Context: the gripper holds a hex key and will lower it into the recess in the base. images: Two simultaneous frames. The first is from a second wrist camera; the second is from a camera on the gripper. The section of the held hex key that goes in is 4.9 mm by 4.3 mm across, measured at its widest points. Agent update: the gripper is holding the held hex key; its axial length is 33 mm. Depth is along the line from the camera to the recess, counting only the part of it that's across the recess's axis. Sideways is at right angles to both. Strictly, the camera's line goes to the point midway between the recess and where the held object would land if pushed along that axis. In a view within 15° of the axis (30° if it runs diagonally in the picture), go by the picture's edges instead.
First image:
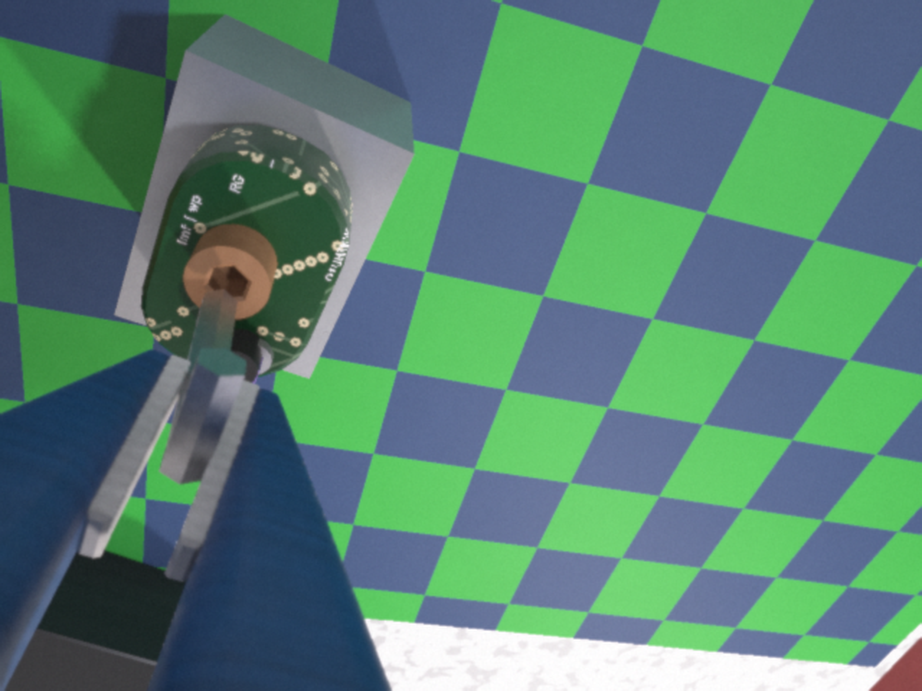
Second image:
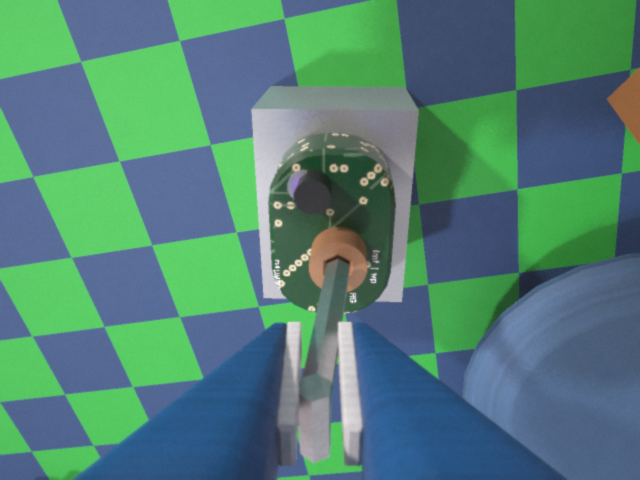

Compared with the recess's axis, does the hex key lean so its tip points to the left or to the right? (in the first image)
Left

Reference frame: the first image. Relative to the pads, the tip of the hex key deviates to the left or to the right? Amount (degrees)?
Left, 8°

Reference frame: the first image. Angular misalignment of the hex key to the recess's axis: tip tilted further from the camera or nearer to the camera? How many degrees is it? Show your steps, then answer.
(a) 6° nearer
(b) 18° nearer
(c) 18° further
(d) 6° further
Tip at [219, 303]
30 mm back along its center line: [191, 443]
If it were straight, that would be at [158, 458]
The difference has a component of 21.7 px nearer to the camera
At about 7.3 px/mm, that's 21.7 / 7.3 = 3.0 mm
Its tail end leans asin(3.0 / 30) = 6° that way, so its tip points further from the camera
Answer: d

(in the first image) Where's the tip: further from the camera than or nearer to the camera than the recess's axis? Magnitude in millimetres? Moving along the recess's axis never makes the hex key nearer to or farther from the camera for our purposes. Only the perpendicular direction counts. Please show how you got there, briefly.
The first image: tip at [219, 303], recess at [227, 284]
The second image: tip at [338, 268], recess at [337, 268]
Let g be the gap along the axis, d the offset away from the first image's camera, and s the offset to the right in the first image
s ≈ -0.1 mm
In the first image it looks 2.9 mm out along the axis: 0.53 g + 0.85 d = 2.9
In the second image it looks 0.0 mm out along the axis: 0.5 g - 0.86 d = 0.0
Solving: g = 2.8 mm, d = 1.6 mm
Answer: Further, 1.6 mm
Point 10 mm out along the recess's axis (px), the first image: [212, 323]
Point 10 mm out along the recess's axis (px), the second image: [336, 296]
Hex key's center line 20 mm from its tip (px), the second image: [324, 343]
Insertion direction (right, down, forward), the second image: [0.06, -0.45, 0.89]
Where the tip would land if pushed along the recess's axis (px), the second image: [338, 261]
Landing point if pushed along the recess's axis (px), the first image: [223, 293]

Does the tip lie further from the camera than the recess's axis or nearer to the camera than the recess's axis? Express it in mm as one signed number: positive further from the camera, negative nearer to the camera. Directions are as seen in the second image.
-1.6

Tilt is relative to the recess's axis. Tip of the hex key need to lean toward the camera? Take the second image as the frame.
No

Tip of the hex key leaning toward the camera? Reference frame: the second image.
Yes

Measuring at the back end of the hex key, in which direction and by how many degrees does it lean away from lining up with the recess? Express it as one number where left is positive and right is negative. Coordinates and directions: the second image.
+5°
